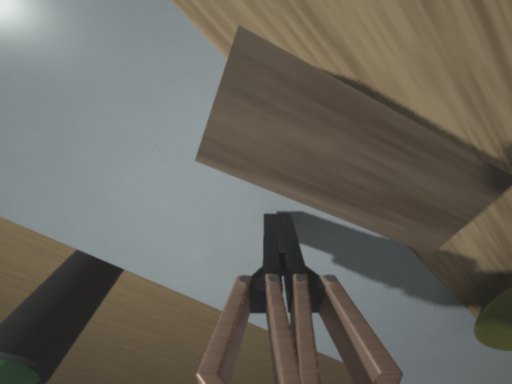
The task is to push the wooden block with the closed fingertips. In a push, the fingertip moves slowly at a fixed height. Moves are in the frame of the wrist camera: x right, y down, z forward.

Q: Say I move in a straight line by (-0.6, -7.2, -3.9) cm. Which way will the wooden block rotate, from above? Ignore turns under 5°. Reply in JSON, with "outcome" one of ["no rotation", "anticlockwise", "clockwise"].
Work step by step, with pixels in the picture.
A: The push goes from (276, 225) to (272, 114).
In the picture, it goes mostly up.
The center of mass is at (339, 151). Projected to the push's height, it's at (329, 142).
The push's line passes left of the center of mass.
Pushing up, left of the center of mass, turns it clockwise.
Answer: {"outcome": "clockwise"}
